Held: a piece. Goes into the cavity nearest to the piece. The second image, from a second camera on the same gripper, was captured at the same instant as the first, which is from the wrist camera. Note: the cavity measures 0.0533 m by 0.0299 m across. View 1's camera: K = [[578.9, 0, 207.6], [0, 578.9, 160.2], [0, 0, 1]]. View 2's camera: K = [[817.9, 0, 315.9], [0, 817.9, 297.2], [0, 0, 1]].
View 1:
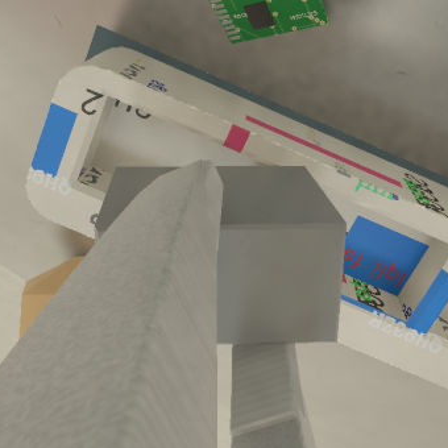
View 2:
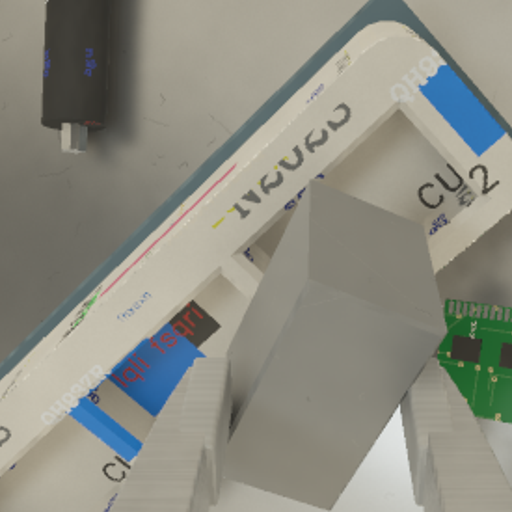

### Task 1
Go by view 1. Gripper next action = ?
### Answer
Swing the piece's tail end 7° left and 6° away from the camera, pivoting on its leading end. Roll it 22° clockwise, as seen from its tail end. Move the piece 14.3 mm left. Then slide it straight in.
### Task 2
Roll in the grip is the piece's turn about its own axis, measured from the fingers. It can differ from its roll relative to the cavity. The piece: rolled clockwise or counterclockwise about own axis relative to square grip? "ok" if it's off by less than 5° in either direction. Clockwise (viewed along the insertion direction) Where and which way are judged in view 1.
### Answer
Clockwise
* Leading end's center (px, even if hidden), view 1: (210, 213)
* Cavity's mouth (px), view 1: (171, 176)
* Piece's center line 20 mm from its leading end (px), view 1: (214, 242)
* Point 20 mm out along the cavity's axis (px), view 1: (159, 202)
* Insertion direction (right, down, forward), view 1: [0.11, -0.33, 0.94]
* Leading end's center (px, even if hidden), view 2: (320, 289)
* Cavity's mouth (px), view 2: (358, 227)
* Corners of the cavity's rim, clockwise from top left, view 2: (241, 256), (400, 109), (480, 198), (322, 333)
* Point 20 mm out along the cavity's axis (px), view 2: (363, 255)
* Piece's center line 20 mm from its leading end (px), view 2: (320, 338)
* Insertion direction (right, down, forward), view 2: [-0.01, -0.40, 0.92]
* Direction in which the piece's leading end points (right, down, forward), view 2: [0.00, -0.54, 0.84]
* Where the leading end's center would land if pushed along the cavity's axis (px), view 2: (319, 266)
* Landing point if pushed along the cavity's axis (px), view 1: (215, 192)
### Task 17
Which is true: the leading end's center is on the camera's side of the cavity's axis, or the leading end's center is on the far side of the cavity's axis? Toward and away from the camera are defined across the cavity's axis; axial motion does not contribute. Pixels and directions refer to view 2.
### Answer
Far side
